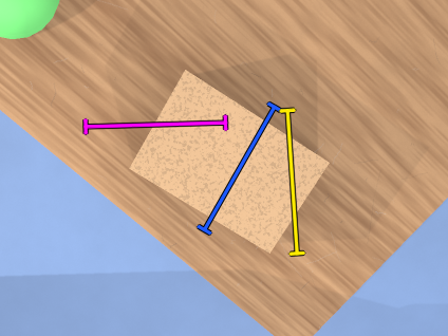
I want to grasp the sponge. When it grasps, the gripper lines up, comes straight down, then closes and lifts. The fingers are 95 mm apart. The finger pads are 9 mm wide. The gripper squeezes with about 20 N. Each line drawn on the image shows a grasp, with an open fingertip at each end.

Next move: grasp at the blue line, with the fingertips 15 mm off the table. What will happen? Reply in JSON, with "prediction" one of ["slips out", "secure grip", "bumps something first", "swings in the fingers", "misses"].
{"prediction": "secure grip"}
